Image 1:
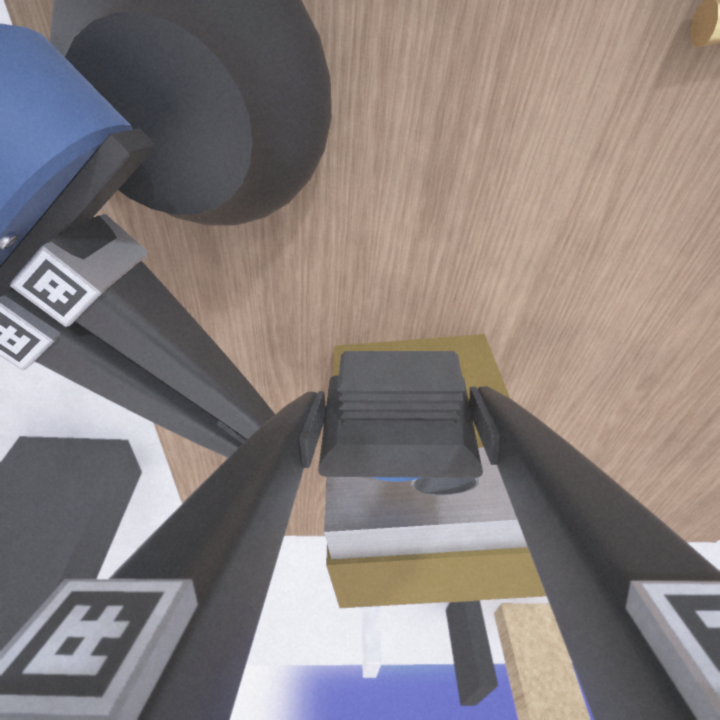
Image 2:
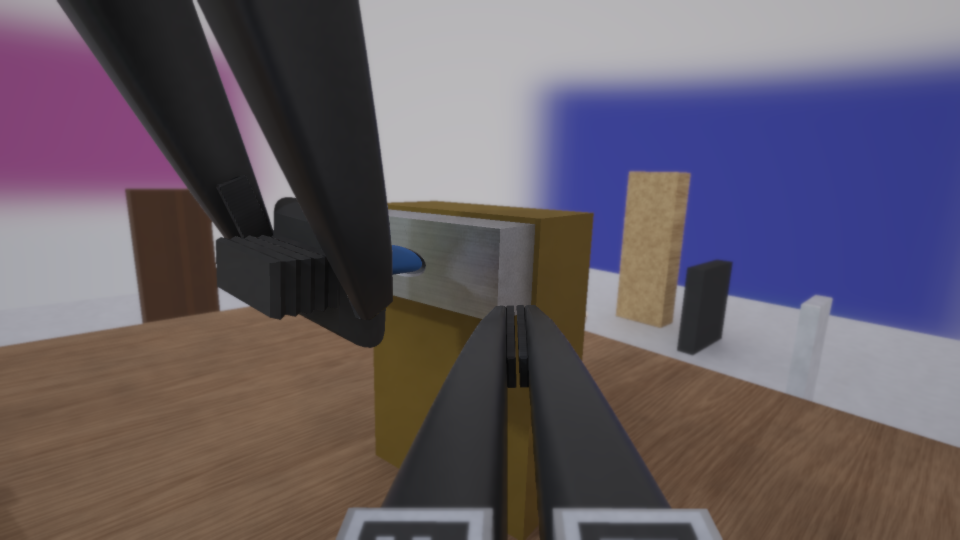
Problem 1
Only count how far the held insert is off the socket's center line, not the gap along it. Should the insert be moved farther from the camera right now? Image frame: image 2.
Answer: Yes
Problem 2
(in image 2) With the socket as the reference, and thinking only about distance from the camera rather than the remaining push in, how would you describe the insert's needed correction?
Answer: Further from the camera
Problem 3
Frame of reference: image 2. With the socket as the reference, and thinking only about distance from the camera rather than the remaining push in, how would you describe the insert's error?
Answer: Closer to the camera than the target
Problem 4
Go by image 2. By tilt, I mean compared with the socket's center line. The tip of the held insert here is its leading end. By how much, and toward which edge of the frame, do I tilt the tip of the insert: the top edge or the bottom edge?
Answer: 2° toward the top edge
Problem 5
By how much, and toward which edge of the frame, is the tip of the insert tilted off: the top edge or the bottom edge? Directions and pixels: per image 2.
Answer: 2° toward the bottom edge
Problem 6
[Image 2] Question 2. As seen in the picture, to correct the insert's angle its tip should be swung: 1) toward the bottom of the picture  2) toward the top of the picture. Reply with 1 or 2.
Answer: 2
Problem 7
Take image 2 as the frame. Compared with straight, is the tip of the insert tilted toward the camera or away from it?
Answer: The tip is tilted 2° toward the camera.
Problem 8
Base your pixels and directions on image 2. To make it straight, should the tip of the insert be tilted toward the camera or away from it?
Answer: The tip should be tilted 2° away from the camera.
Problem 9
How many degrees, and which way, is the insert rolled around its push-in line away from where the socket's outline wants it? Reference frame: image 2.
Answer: 3° clockwise.
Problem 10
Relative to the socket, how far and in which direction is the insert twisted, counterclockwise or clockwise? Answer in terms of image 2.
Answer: It's twisted 3° clockwise.
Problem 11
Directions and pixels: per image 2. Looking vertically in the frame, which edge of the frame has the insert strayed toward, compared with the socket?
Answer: The top edge
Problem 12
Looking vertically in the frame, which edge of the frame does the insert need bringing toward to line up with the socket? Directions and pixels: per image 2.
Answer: The bottom edge
